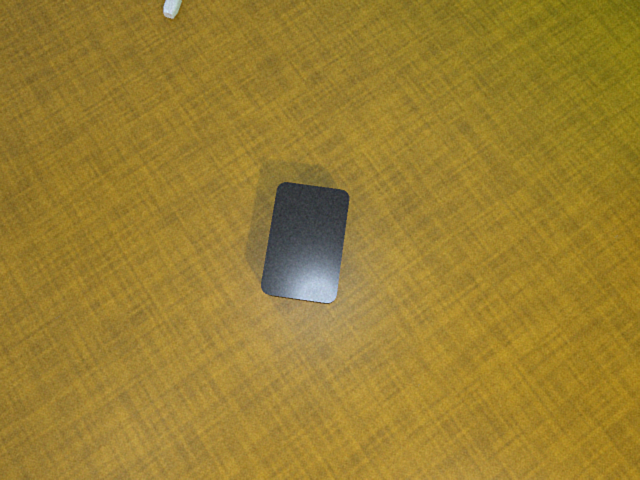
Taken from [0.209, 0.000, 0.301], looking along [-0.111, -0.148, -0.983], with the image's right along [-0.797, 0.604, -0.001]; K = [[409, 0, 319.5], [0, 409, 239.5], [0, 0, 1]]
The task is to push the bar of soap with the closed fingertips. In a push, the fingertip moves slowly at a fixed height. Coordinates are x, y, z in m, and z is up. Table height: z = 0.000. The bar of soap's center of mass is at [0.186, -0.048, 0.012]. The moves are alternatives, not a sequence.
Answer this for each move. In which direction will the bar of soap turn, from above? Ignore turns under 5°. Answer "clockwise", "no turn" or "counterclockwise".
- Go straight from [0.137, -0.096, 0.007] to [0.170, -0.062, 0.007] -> no turn
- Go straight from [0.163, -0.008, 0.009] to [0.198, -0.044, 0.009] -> clockwise
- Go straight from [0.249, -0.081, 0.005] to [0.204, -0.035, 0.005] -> counterclockwise
